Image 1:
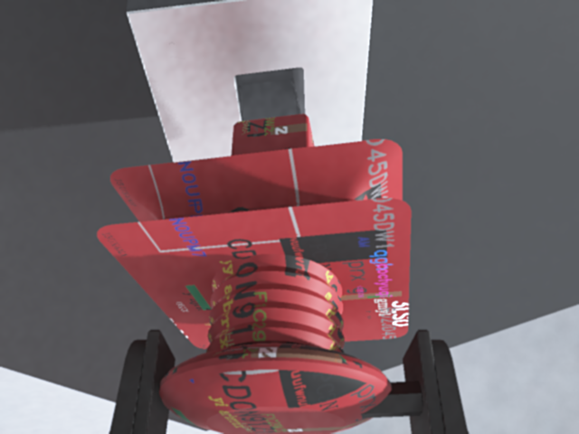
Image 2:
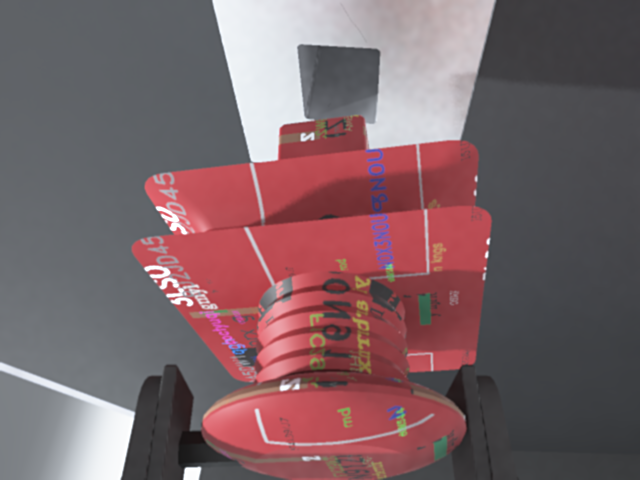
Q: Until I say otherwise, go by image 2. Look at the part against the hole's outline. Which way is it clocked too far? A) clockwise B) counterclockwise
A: B

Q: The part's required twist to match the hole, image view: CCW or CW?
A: CW

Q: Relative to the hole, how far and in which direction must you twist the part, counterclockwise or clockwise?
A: Twist it 7.4° clockwise.

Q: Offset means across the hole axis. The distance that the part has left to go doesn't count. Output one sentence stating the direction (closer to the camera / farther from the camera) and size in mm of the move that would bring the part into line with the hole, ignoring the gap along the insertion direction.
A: Move it 2 mm closer to the camera.

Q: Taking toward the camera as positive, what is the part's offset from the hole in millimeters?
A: -2 mm

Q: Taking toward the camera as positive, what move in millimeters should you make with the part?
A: 2 mm

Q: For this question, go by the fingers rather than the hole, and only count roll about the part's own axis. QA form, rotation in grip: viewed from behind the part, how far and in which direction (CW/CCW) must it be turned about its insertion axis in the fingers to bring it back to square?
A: 9.8° CW

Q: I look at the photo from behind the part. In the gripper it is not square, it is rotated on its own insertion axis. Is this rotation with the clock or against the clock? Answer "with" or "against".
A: against

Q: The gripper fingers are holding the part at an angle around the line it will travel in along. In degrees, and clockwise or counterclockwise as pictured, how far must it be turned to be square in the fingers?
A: 9.8 degrees, clockwise

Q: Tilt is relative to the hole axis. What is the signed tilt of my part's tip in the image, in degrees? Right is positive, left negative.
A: -7.3°

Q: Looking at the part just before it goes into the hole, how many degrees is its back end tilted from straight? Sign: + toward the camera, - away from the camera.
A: +5.2°

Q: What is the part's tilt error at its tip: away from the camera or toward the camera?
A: The tip is off by 5.2° away from the camera.
